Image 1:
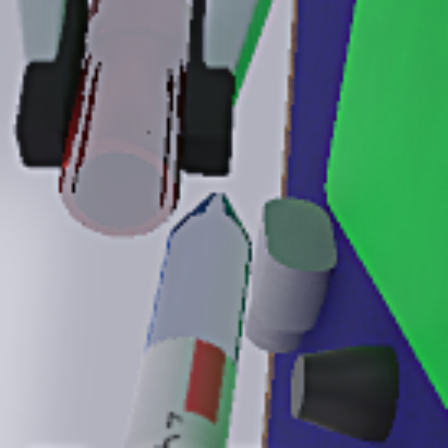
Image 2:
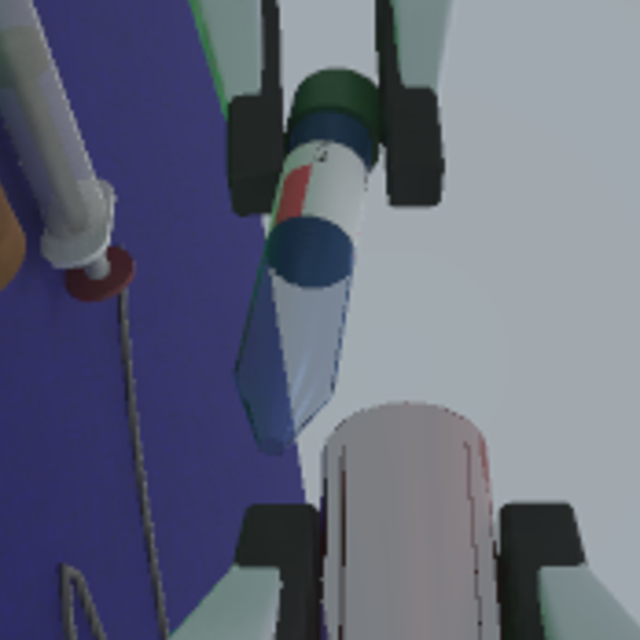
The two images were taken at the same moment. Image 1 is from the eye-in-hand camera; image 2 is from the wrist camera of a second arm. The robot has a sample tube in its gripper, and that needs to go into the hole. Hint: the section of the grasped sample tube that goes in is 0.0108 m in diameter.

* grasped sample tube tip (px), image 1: (217, 200)
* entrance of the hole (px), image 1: (119, 191)
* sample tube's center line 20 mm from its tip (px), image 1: (200, 302)
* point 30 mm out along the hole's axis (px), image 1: (99, 344)
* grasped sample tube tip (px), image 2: (271, 446)
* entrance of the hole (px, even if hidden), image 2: (404, 456)
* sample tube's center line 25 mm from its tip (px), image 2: (302, 287)
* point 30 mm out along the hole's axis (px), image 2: (398, 259)
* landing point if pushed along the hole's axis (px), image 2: (270, 457)
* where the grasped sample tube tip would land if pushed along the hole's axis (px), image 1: (217, 193)
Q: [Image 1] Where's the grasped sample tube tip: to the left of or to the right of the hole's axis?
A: right
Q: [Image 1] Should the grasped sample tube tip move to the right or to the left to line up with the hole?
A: left
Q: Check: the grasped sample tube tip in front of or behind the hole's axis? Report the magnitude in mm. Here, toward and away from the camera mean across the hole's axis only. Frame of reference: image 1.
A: 0.8 mm in front
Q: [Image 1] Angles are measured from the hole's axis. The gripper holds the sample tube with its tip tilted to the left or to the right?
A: The tip is tilted to the right.
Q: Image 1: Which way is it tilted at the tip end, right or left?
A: right
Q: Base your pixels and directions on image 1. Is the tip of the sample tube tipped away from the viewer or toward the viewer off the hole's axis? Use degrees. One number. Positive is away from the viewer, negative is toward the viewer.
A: -2.4
